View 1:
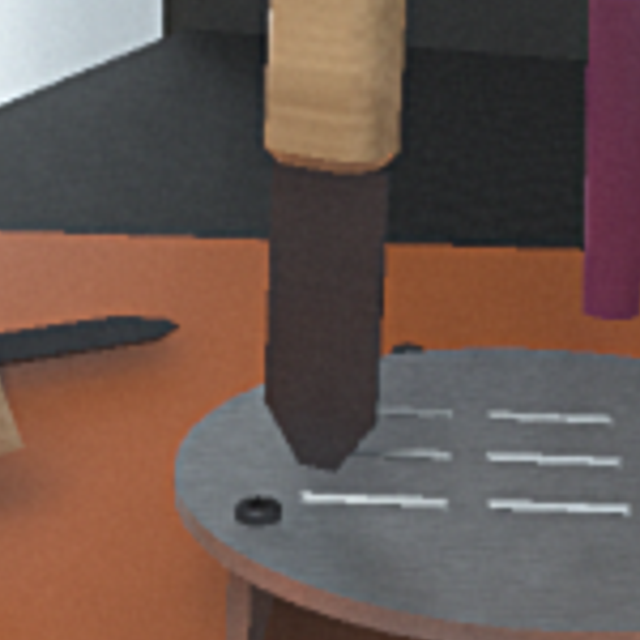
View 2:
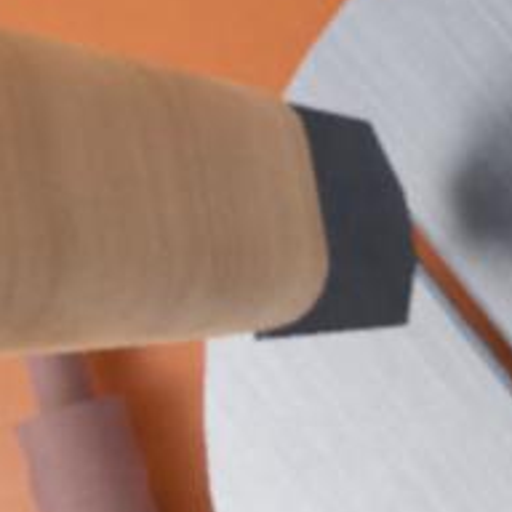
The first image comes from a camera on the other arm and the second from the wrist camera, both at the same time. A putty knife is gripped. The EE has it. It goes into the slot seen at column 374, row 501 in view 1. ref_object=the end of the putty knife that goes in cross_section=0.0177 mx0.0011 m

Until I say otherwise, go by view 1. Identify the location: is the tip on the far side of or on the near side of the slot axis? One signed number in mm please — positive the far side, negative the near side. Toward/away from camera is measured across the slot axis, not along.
+1.9
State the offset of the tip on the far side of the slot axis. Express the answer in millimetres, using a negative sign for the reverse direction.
+1.9
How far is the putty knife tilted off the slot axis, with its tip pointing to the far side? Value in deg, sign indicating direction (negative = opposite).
0
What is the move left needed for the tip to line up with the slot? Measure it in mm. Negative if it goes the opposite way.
-7.9
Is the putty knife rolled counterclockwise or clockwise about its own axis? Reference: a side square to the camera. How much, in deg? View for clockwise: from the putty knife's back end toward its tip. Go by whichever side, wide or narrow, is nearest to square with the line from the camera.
33 degrees clockwise
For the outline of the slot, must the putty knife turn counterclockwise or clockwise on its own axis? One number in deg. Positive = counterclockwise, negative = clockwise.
+28
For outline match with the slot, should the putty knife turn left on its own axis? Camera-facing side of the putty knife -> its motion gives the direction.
no
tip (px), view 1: (317, 467)
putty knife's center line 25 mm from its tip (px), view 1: (325, 292)
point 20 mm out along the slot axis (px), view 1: (381, 361)
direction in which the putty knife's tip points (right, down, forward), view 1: [-0.07, 0.98, 0.18]
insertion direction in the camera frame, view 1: [-0.07, 0.98, 0.18]
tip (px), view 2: (408, 225)
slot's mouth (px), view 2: (463, 305)
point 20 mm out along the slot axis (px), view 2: (402, 309)
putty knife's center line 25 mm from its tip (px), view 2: (320, 219)
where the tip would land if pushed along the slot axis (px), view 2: (420, 226)
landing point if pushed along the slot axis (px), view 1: (316, 494)
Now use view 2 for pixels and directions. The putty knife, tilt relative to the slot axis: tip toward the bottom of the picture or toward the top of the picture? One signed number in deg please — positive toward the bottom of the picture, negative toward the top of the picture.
0
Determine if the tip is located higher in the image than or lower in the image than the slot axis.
higher
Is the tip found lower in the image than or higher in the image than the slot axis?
higher
